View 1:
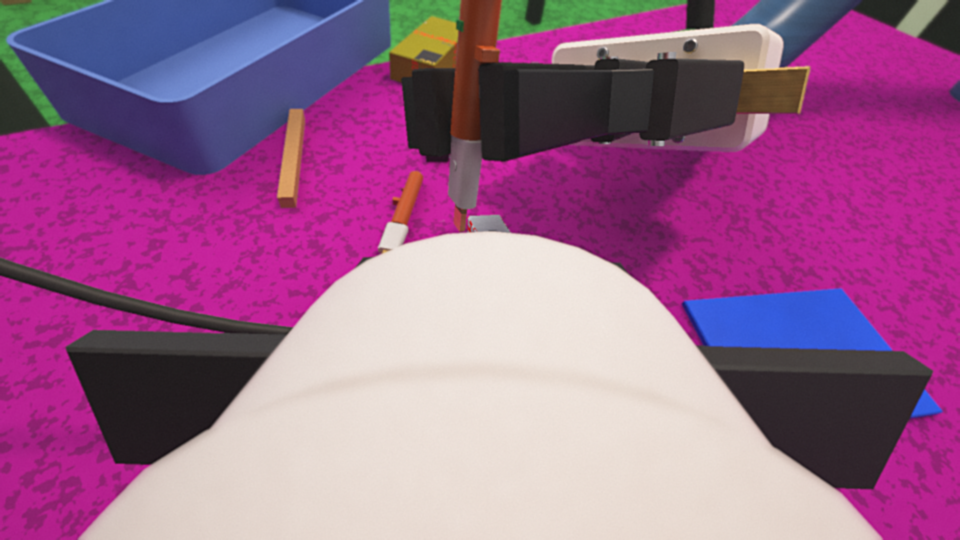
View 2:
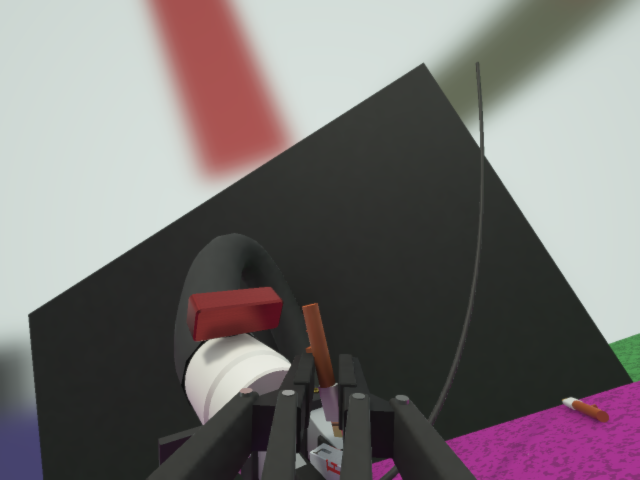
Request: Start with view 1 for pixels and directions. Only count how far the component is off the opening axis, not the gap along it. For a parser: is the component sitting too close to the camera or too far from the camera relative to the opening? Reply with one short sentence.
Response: It is too close to the camera.

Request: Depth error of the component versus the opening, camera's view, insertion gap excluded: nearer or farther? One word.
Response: nearer

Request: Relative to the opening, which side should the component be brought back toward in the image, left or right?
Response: Right

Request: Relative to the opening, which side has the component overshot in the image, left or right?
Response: Left

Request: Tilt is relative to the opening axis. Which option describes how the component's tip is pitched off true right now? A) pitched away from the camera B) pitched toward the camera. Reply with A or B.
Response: A

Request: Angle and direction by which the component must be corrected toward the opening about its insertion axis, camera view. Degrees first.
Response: 12° clockwise

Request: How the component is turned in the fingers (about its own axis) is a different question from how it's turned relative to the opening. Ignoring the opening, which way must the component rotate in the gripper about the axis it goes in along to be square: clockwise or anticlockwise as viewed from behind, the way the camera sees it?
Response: anticlockwise

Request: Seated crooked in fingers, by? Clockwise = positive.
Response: +30°

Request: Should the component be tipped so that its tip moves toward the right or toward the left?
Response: Its tip should move toward the right.
